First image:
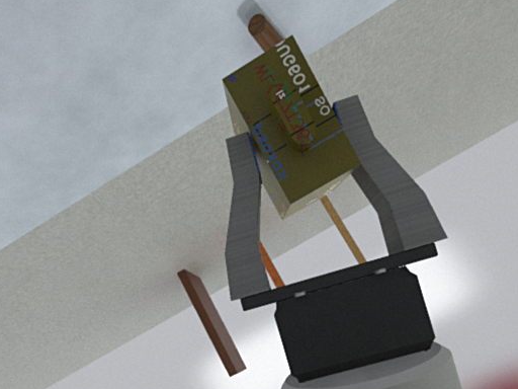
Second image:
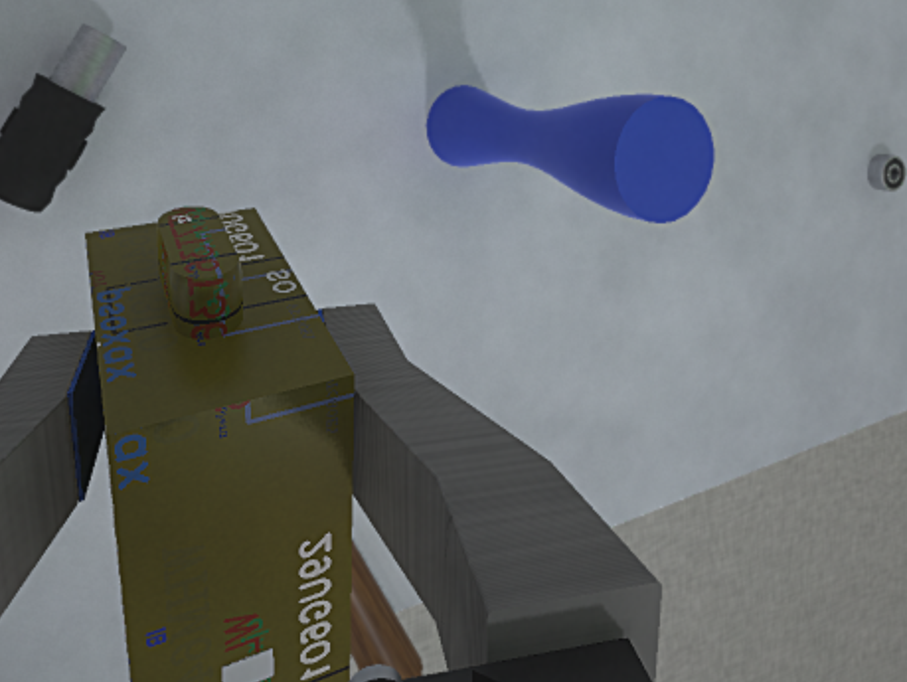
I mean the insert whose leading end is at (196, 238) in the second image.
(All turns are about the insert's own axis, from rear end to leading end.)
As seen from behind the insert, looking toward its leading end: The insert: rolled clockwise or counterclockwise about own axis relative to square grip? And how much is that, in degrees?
13° clockwise
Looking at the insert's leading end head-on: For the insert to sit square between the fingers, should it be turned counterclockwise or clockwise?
Clockwise
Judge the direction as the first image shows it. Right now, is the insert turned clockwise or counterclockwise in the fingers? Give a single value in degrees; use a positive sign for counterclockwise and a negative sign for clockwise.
13
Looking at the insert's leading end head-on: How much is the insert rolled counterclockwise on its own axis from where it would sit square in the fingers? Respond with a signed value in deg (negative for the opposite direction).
13
